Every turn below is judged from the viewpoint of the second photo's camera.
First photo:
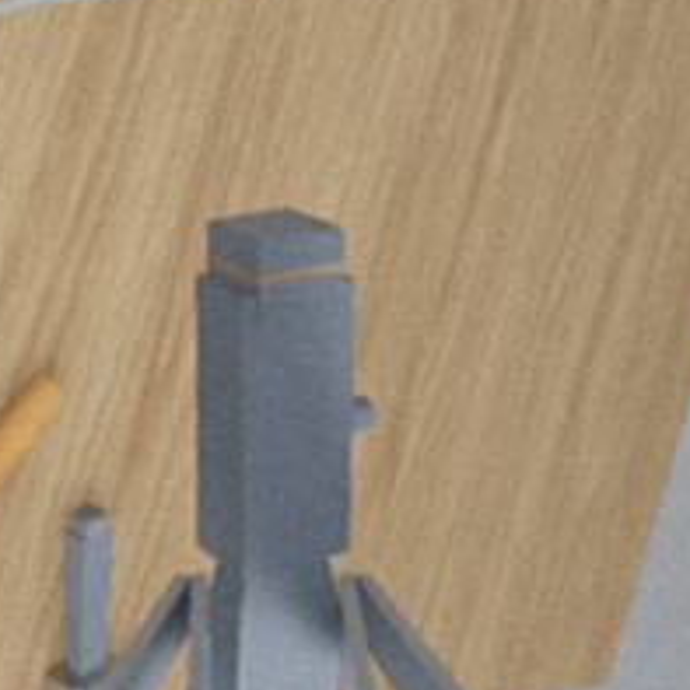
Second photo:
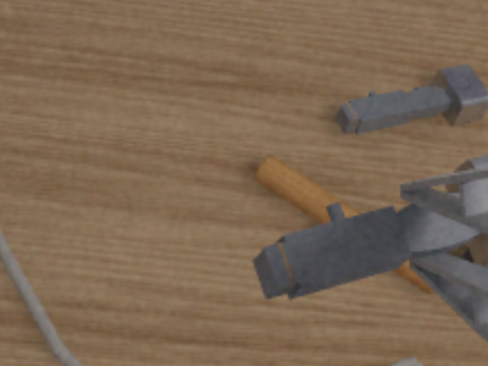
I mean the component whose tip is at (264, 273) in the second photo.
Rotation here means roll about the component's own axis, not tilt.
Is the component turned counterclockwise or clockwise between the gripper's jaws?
counterclockwise
